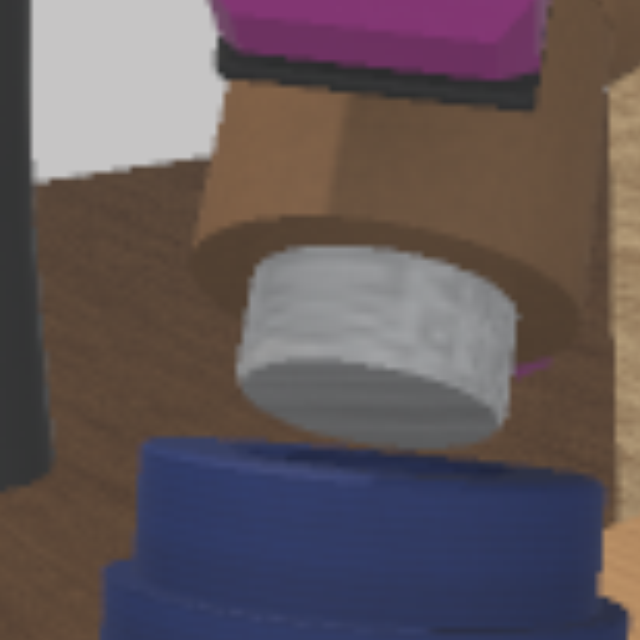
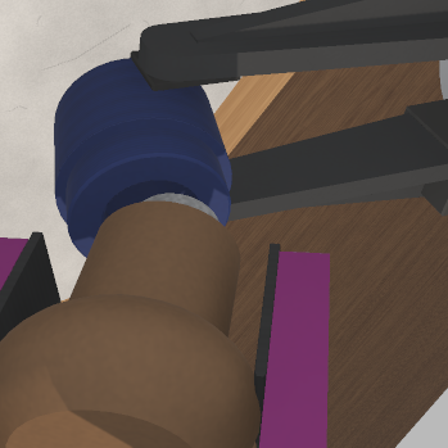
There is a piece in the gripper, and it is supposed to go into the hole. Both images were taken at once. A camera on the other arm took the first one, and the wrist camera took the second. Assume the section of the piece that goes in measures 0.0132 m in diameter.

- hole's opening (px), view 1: (372, 460)
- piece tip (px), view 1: (369, 407)
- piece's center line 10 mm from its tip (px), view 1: (397, 220)
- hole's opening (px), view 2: (152, 218)
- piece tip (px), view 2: (176, 226)
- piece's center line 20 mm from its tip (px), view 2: (142, 344)
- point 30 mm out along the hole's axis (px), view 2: (184, 402)
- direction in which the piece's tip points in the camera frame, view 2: [0.03, -0.57, 0.82]
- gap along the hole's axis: 2.8 mm
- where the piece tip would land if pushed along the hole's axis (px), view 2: (174, 213)
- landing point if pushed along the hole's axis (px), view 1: (366, 463)
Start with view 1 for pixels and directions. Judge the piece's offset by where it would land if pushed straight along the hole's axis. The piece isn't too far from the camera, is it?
No, it isn't.
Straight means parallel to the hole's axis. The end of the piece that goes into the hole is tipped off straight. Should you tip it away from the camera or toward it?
away
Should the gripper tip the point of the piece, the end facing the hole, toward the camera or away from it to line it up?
Away from it
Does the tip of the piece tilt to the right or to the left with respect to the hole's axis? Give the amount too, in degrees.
left, 4 degrees
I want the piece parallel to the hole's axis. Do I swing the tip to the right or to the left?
right
